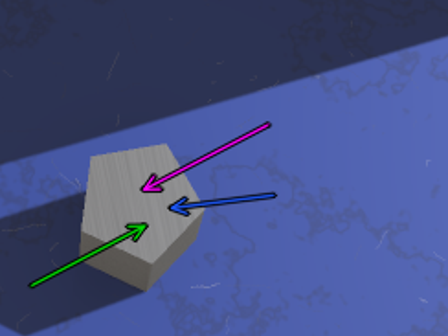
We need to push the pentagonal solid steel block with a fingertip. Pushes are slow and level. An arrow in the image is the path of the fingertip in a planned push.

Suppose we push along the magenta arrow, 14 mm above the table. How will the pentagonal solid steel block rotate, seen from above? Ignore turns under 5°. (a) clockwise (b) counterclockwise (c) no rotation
b
